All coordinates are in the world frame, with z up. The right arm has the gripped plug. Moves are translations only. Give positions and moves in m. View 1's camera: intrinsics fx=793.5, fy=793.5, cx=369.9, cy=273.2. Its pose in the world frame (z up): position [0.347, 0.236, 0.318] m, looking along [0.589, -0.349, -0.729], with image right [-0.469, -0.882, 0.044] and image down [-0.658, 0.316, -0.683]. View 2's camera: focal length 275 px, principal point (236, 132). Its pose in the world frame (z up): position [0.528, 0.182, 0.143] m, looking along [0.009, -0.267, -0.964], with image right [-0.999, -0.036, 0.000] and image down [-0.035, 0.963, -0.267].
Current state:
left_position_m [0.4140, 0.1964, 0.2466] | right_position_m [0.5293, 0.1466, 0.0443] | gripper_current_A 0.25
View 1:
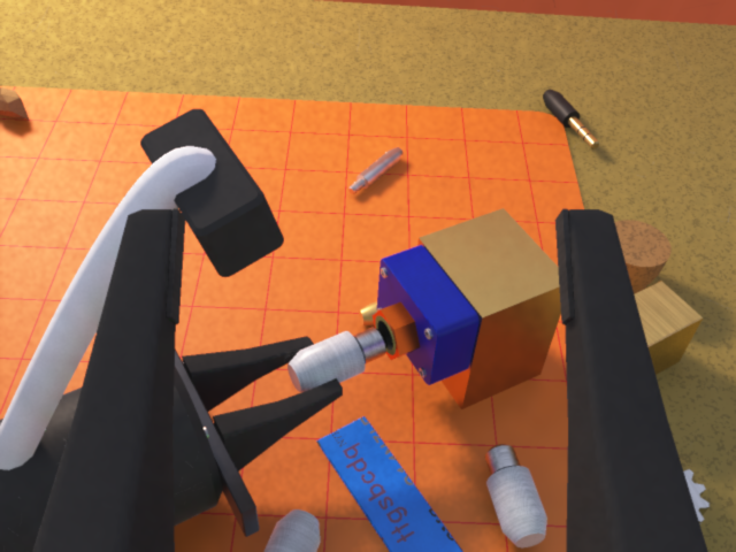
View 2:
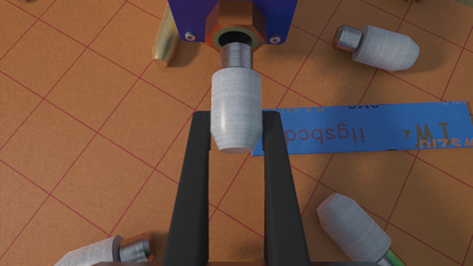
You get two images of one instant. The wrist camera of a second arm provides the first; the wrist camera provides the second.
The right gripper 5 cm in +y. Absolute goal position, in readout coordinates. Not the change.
[0.5293, 0.1966, 0.0443]

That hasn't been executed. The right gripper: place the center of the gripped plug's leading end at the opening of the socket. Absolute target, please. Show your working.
Now at [0.5293, 0.1466, 0.0443]
Move by [0.0006, -0.0021, 0.0013]
x: 0.5293 + 0.0006 = 0.5299
y: 0.1466 - 0.0021 = 0.1445
z: 0.0443 + 0.0013 = 0.0456
=> [0.5299, 0.1445, 0.0456]
